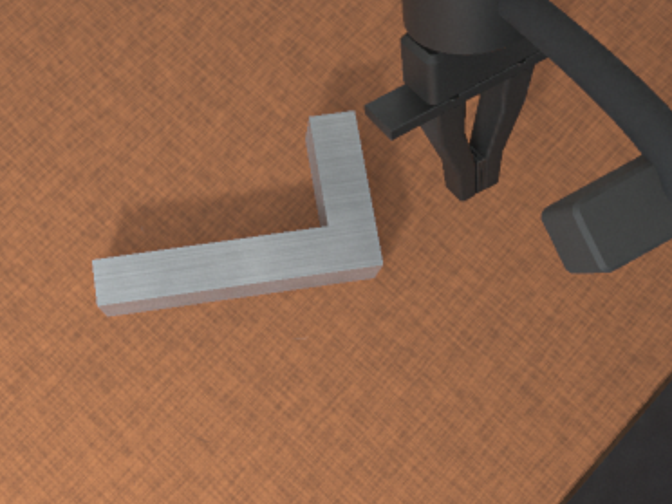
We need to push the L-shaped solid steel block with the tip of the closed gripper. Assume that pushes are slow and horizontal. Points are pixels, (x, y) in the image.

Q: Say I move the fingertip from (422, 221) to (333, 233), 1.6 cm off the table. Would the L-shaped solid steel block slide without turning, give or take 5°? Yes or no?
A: Yes
